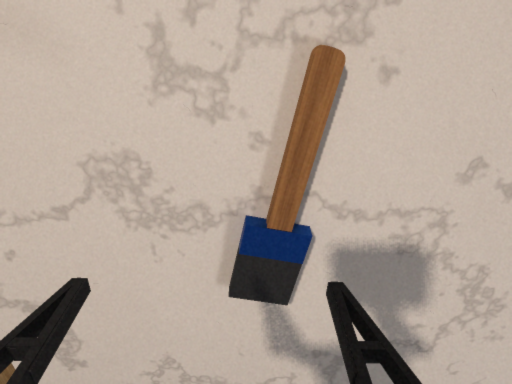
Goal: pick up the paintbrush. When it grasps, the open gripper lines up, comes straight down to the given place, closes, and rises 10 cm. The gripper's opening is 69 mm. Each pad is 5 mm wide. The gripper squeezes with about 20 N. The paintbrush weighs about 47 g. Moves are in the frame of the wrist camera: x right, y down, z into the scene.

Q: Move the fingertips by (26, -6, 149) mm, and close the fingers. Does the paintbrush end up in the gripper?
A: Yes.
